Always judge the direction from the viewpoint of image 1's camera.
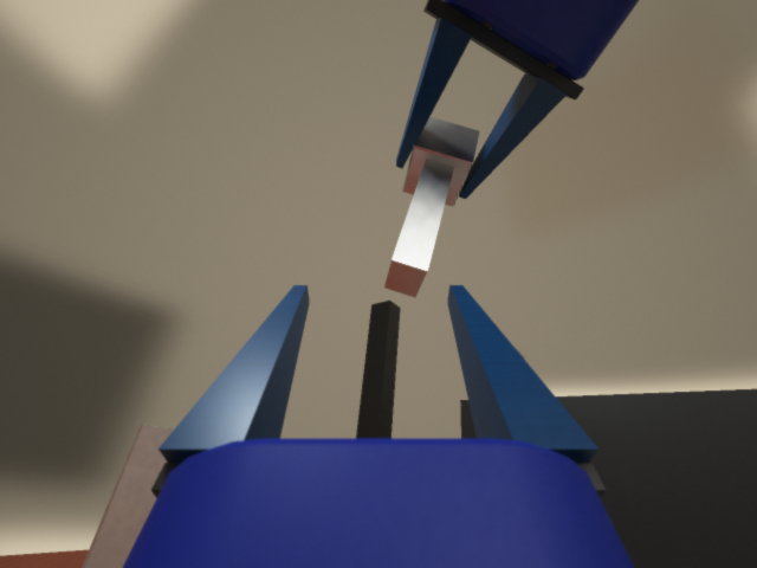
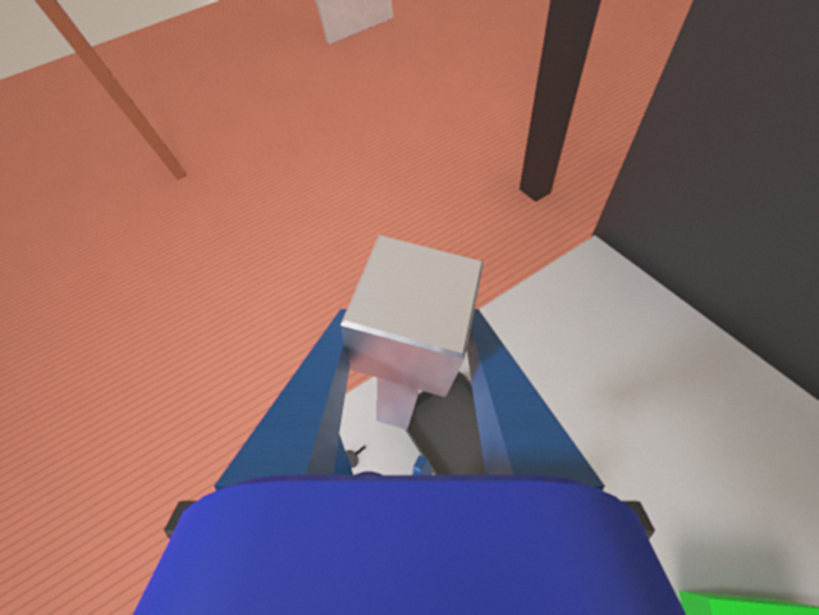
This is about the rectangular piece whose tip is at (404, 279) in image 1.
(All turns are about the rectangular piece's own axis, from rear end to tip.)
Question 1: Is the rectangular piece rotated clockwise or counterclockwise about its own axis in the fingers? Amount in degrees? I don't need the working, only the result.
15° counterclockwise
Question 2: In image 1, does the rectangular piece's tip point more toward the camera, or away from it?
Toward
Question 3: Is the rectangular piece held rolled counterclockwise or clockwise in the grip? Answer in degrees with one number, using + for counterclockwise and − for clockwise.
15
